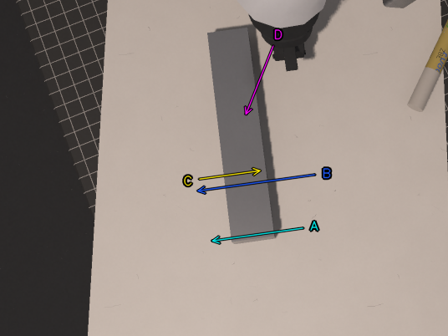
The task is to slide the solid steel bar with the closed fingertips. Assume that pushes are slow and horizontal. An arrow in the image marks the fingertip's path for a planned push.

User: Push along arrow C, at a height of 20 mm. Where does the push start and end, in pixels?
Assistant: From (199, 179) to (259, 170)

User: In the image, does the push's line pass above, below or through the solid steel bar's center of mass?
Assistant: Below it

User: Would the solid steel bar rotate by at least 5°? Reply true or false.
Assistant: true
